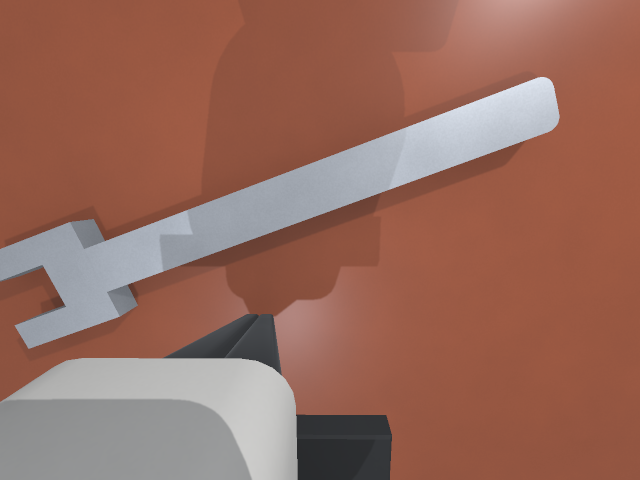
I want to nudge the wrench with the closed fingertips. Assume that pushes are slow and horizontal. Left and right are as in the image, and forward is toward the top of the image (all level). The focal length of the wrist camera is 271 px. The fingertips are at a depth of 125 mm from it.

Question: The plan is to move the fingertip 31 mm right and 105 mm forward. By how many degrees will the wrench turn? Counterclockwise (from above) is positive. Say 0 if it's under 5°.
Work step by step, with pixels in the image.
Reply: The push goes from (259, 320) to (329, 69).
In the image, it goes mostly up.
The center of mass is at (236, 218).
The push's line passes right of the center of mass.
Pushing up, right of the center of mass, turns it counterclockwise.
Answer: 23

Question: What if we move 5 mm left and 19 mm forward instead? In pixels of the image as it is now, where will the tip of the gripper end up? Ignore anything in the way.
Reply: (247, 280)

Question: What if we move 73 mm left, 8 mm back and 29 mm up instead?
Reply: (41, 378)

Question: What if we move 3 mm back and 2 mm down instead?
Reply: (261, 322)

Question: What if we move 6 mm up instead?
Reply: (256, 327)
